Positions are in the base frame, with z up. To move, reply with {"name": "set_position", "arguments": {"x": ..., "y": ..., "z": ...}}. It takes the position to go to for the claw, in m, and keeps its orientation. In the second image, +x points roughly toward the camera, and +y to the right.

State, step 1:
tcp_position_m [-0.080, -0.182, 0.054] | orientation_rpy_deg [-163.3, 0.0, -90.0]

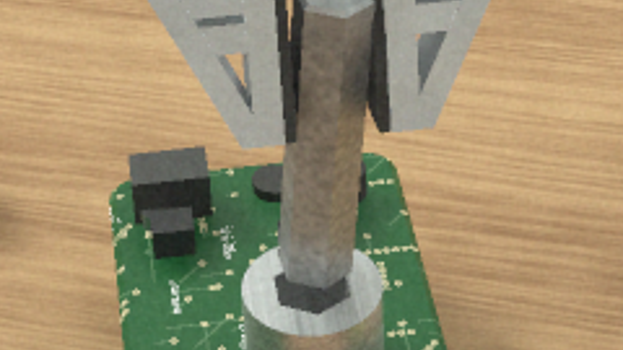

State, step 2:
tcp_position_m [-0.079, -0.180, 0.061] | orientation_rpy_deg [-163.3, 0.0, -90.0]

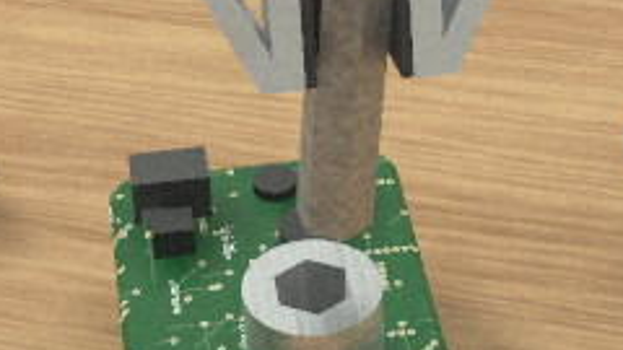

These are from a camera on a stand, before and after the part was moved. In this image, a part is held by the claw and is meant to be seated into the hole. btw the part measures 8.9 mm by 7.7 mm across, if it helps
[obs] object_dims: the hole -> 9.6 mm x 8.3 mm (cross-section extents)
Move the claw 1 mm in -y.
{"name": "set_position", "arguments": {"x": -0.079, "y": -0.181, "z": 0.061}}

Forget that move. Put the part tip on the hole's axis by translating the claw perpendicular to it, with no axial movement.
{"name": "set_position", "arguments": {"x": -0.077, "y": -0.183, "z": 0.061}}
